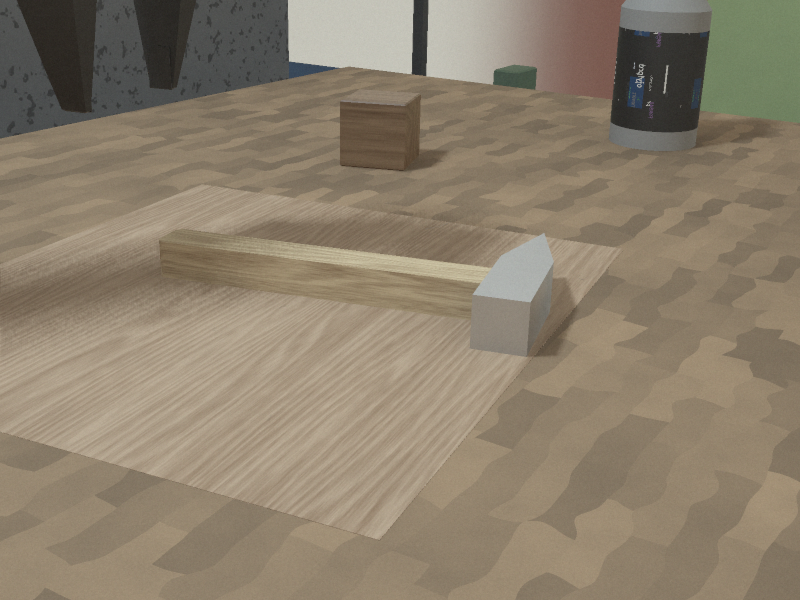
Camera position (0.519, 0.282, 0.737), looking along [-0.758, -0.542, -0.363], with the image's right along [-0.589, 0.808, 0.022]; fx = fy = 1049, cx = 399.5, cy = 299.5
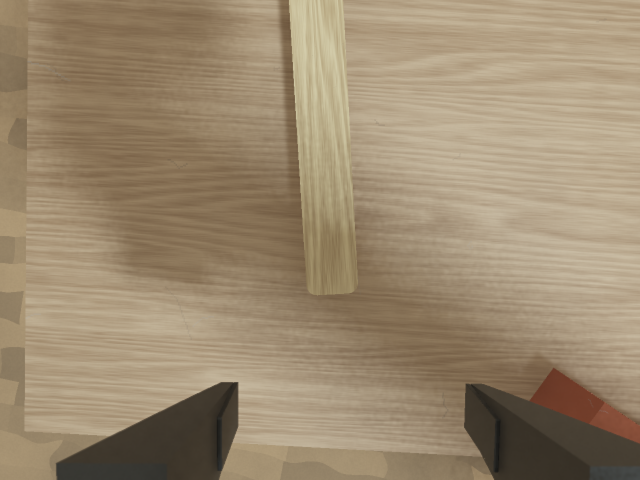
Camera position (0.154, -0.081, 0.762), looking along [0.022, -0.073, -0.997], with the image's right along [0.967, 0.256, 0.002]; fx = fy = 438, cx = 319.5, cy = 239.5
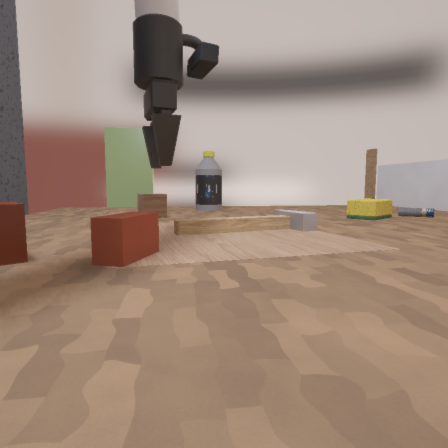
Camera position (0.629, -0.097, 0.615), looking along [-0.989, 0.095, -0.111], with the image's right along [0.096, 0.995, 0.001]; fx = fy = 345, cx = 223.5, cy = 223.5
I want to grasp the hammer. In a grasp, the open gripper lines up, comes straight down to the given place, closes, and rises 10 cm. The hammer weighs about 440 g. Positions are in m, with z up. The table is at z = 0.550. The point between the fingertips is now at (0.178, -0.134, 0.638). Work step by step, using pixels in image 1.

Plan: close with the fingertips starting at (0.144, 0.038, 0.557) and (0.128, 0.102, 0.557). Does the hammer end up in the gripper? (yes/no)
Open fingertips: (442, 312) and (583, 337)
Their height above the table: 0.007 m
Way in: clear.
The fingers overlap it by 0.019 m from their tips.
Width at the pads: 0.026 m
Once gripped, the pads press on it about 5° from head-on.
Weight: about 440 g
Center of mass: (497, 292), 0.026 m horizontally from the middle of where it's gripped
The pads can hold that.
Answer: yes
